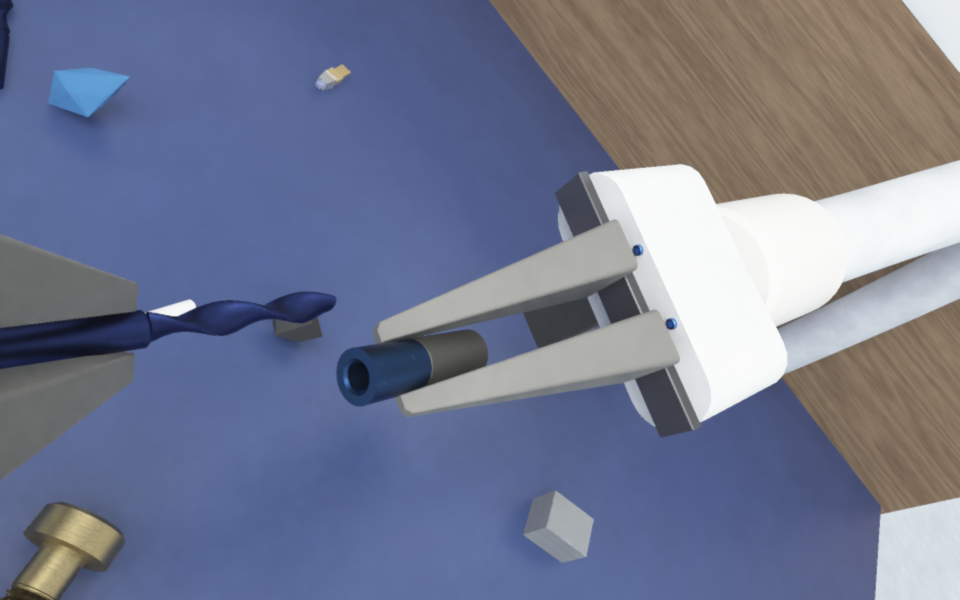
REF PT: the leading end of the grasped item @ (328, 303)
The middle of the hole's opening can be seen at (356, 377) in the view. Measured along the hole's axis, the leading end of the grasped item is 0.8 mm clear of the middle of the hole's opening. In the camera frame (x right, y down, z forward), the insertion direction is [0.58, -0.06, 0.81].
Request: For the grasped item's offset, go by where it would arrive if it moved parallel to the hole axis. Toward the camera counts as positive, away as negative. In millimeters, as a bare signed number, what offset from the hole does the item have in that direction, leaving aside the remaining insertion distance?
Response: -7.0
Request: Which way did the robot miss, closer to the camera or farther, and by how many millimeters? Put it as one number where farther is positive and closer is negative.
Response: +7.0 mm
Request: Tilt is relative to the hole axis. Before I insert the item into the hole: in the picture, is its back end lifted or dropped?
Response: Dropped
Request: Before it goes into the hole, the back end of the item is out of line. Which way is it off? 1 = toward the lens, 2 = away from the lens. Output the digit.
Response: 2
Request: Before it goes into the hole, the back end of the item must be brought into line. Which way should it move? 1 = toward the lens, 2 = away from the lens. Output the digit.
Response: 1
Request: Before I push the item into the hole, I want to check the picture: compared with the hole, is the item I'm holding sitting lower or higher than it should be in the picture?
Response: higher
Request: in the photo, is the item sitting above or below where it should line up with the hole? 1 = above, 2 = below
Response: 1
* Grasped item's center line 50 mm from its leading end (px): (159, 326)
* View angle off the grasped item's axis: 56°
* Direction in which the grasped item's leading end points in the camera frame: [0.66, -0.11, 0.74]
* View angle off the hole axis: 48°
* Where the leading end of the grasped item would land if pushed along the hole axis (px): (330, 303)
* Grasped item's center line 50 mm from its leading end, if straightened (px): (167, 316)
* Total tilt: 7°
